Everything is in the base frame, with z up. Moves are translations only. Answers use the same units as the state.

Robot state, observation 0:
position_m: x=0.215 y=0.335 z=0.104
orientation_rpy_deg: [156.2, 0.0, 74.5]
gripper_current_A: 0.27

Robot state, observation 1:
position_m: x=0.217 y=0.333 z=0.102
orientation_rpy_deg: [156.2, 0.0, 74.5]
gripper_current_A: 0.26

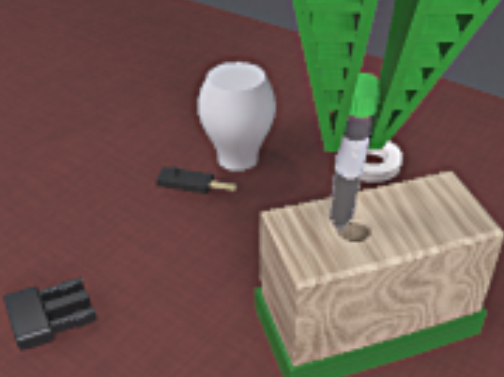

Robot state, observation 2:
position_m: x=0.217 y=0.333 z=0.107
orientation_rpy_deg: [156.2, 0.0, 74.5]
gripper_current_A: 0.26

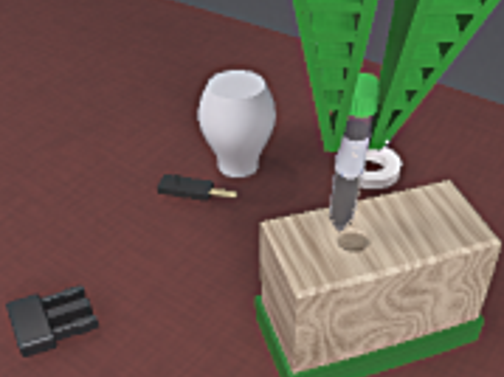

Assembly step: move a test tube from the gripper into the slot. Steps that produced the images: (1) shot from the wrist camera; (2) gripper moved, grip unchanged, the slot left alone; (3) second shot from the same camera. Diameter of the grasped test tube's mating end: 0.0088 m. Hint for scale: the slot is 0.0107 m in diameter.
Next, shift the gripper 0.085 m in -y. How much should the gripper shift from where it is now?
x=0.000 y=-0.085 z=0.000
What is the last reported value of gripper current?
0.26 A
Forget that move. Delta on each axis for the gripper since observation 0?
x=0.002 y=-0.002 z=0.003
